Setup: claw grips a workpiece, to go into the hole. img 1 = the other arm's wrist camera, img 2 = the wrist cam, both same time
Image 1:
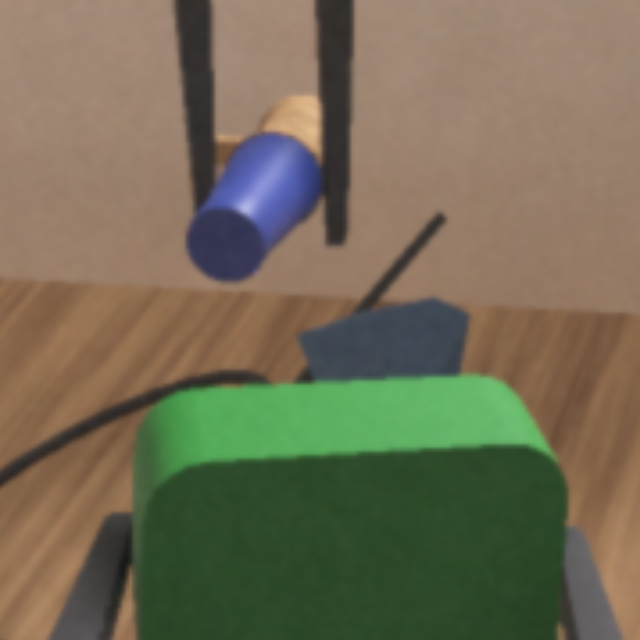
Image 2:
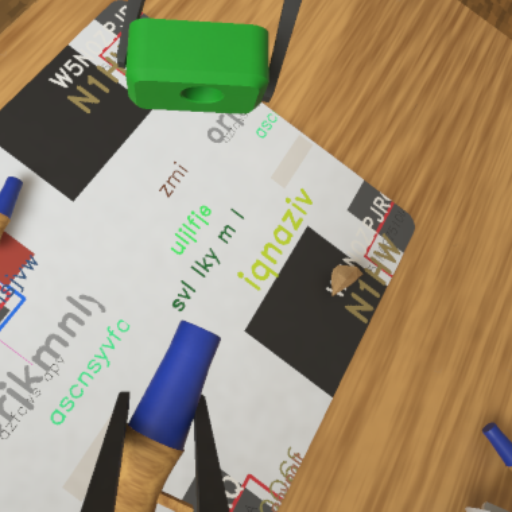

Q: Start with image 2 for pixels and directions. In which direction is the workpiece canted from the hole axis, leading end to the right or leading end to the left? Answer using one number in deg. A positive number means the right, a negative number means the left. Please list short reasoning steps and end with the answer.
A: Leading end at (201, 328)
30 mm back along its center line: (148, 453)
If it were straight, that would be at (196, 465)
The difference has a component of 48.3 px to the left
At about 4.42 px/mm, that's 48.3 / 4.42 = 10.9 mm
Its back end leans asin(10.9 / 30) = 21° that way, so its leading end points to the right
So: 21
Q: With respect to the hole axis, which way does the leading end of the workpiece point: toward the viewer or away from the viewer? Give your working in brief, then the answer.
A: If it were straight, the workpiece would be seen about 88° from end-on
It's seen about 87° from end-on
Its back end leans 88 - 87 = 1° toward the viewer, so its leading end points away from the viewer
So: Away
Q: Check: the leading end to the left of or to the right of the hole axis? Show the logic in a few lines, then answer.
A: Leading end at (201, 328), hole at (202, 95)
Gap along the axis ≈ 59.6 mm
Pushed straight in, it lands at (210, 95)
Its miss has a component of 8.1 px to the right
Scale that way ≈ 3.81 px/mm
Offset = 8.1 / 3.81 = 2.1 mm
So: Right
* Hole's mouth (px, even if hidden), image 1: (312, 470)
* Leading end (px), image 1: (224, 245)
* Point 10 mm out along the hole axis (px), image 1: (297, 422)
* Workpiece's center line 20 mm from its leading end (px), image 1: (263, 194)
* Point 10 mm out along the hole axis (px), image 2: (200, 131)
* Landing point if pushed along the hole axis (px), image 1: (290, 471)
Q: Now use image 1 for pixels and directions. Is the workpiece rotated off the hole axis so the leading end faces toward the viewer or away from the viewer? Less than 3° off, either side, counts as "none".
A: Toward
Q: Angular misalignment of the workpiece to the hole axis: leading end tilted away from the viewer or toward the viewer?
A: Toward
